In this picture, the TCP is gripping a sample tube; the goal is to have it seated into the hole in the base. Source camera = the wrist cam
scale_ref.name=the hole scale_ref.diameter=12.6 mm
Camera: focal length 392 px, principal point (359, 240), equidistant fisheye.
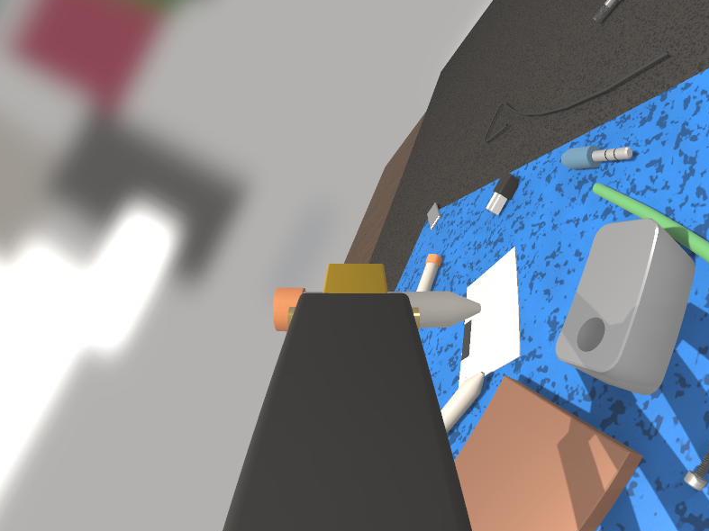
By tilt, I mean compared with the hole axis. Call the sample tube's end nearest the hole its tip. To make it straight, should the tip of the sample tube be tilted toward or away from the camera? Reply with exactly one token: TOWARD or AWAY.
AWAY
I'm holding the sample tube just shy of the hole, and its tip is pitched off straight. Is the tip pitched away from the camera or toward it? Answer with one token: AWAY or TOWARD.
TOWARD
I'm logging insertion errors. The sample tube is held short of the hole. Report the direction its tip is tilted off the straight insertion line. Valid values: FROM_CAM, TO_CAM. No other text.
TO_CAM
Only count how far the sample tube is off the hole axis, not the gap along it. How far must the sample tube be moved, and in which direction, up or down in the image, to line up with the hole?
10 mm up
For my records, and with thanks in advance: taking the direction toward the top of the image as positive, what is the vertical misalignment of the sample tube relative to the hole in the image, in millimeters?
-10 mm
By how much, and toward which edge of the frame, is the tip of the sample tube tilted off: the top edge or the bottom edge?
28° toward the top edge
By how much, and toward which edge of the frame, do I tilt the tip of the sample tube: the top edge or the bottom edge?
28° toward the bottom edge
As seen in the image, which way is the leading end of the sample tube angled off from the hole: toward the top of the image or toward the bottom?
top
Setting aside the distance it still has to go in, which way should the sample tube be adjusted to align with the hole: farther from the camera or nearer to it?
Nearer
